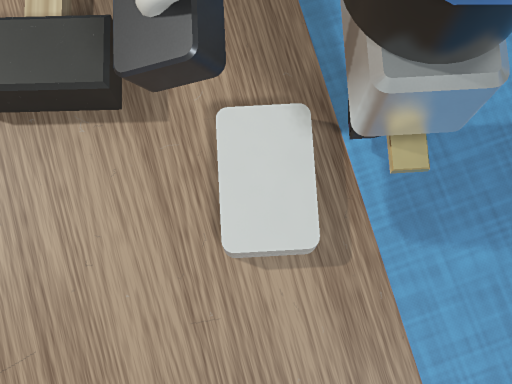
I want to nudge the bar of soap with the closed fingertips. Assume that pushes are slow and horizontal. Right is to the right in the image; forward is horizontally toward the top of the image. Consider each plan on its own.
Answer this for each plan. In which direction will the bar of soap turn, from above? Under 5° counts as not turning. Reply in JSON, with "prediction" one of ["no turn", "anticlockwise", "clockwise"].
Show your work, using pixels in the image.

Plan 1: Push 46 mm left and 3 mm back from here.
Center of mass: (266, 181)
Path: (360, 127) to (280, 132)
Looking along the push, its line passes 27 mm right of the center of mass.
Pushing on the right turns it counterclockwise.
Answer: {"prediction": "anticlockwise"}

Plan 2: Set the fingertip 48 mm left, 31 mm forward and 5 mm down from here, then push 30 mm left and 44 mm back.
Center of mass: (266, 181)
Path: (276, 79) to (226, 151)
Looking along the push, its line passes 29 mm right of the center of mass.
Pushing on the right turns it counterclockwise.
Answer: {"prediction": "anticlockwise"}
